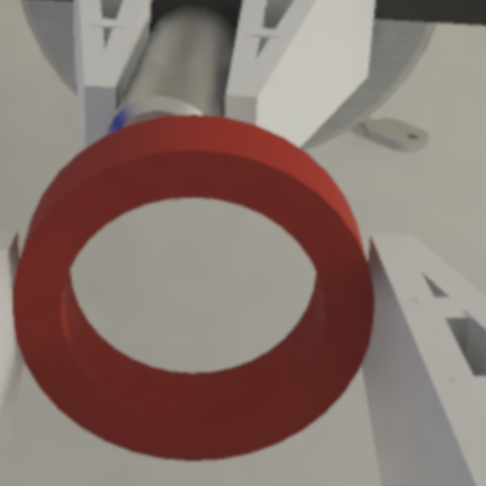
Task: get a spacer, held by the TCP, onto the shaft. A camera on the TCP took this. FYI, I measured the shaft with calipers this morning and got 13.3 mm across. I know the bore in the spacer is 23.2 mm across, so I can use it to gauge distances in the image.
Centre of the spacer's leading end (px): (192, 270)
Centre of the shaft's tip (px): (160, 154)
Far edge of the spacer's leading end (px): (154, 404)
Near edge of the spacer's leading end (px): (236, 118)
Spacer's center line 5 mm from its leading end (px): (192, 297)
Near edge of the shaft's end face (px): (171, 112)
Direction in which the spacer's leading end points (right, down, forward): [0.02, -0.42, 0.91]
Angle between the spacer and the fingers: 0 deg
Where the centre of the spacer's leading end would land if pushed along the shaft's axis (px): (217, 159)
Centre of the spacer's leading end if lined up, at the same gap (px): (124, 263)
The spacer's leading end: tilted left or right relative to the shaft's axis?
Left
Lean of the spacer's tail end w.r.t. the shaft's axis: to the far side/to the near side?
Near side
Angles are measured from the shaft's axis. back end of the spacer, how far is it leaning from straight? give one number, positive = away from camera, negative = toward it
-2°
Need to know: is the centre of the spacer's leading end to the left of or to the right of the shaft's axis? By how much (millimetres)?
Right, 6 mm
